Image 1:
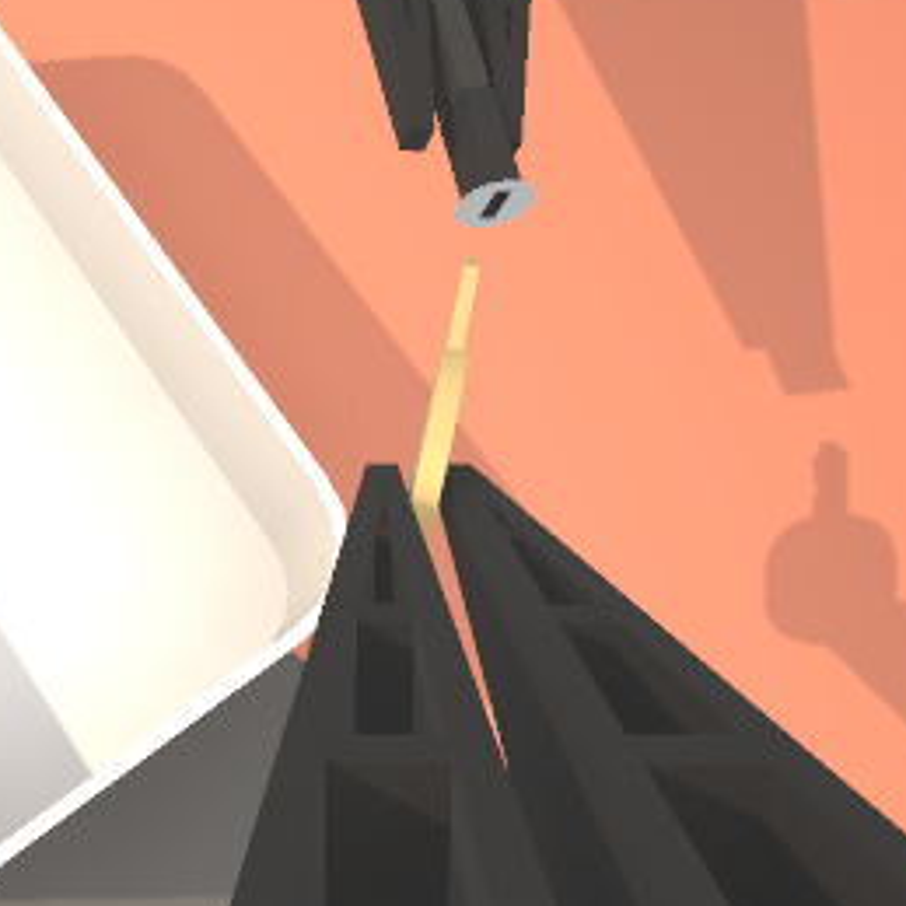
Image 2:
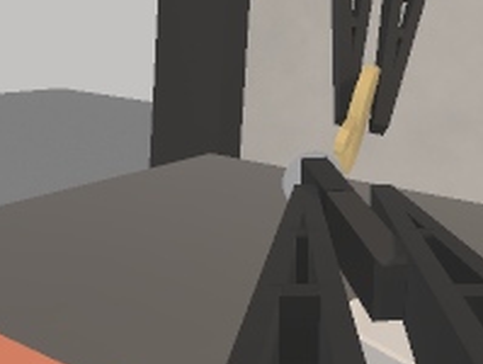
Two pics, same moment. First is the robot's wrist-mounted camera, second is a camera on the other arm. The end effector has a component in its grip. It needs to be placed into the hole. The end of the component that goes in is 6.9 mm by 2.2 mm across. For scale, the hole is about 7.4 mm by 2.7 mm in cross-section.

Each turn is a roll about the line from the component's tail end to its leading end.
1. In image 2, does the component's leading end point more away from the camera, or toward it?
toward
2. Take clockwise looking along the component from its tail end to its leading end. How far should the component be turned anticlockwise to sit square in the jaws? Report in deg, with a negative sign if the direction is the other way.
1
